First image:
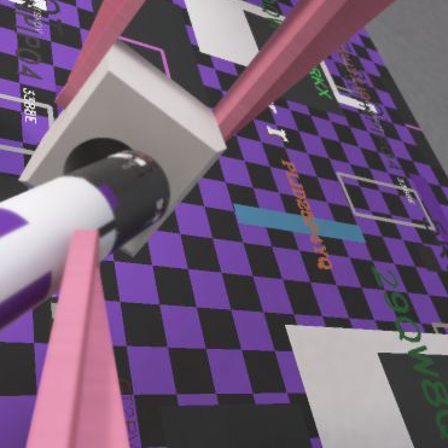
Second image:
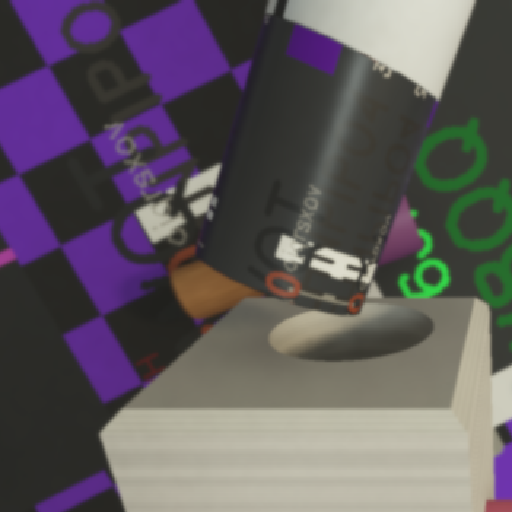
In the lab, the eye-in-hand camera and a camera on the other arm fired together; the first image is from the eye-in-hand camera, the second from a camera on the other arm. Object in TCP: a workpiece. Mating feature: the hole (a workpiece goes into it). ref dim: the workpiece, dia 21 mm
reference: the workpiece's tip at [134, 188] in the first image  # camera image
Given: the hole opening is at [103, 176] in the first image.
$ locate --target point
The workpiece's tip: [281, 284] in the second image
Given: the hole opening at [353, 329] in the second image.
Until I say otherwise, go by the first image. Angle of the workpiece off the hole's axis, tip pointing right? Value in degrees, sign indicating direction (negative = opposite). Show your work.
Tip at [134, 188]
50 mm back along its center line: [12, 256]
If it were straight, that would be at [128, 288]
The difference has a component of 120.2 px left
At about 5.3 px/mm, that's 120.2 / 5.3 = 22.7 mm
Its back end leans asin(22.7 / 50) = 27° that way, so its tip points right
=> +27
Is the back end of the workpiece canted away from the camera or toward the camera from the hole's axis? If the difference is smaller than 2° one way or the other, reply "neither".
neither
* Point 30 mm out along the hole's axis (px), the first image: [94, 222]
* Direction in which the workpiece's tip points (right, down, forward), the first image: [0.46, -0.27, 0.85]
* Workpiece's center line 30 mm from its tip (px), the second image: [359, 47]
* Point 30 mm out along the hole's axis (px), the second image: [322, 94]
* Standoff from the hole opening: 8.1 mm
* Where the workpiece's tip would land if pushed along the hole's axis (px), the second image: [291, 343]
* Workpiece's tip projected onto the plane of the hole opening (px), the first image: [135, 177]
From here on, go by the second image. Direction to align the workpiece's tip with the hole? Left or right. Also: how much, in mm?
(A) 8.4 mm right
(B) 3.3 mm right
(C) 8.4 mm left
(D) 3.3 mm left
A
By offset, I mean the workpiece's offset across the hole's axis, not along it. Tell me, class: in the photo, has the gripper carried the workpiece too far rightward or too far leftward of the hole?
It has carried it too far leftward.
